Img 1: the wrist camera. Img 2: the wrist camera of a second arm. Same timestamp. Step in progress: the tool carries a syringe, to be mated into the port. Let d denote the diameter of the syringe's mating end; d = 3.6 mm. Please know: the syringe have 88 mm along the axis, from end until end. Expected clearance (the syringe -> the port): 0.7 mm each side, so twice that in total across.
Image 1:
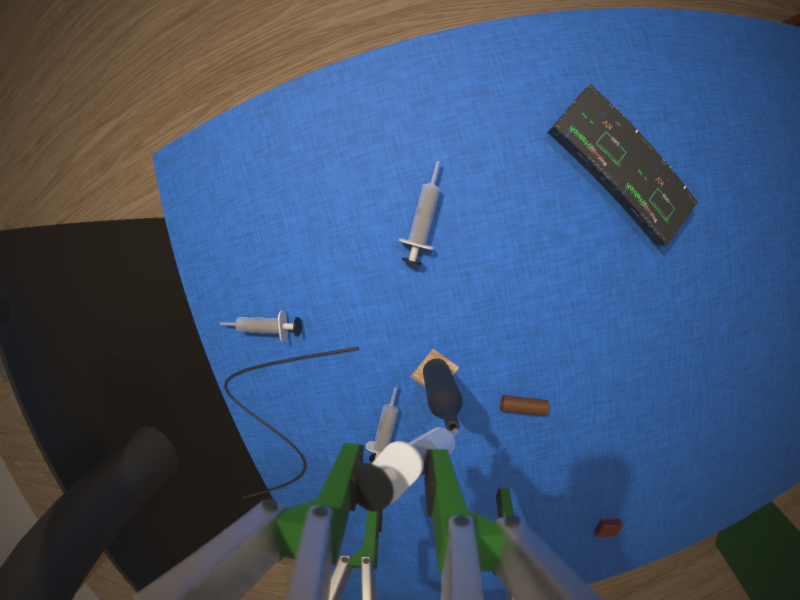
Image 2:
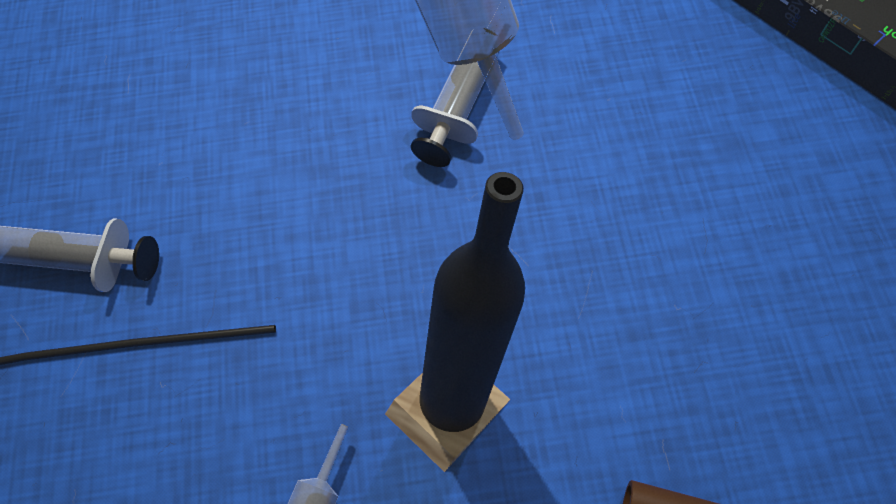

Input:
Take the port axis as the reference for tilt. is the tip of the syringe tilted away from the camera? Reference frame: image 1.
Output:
yes
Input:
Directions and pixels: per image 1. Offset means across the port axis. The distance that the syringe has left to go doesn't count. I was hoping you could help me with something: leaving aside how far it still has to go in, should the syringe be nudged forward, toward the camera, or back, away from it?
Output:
back
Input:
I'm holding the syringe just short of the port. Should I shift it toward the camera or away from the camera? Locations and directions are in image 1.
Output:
I should shift it away from the camera.
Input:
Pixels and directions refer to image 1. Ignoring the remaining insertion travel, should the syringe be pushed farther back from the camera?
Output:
Yes.
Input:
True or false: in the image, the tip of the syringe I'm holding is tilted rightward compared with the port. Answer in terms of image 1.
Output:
True
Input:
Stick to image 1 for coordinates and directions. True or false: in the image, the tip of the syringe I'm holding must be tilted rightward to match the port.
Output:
False
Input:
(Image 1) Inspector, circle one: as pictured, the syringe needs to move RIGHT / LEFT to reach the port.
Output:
Left
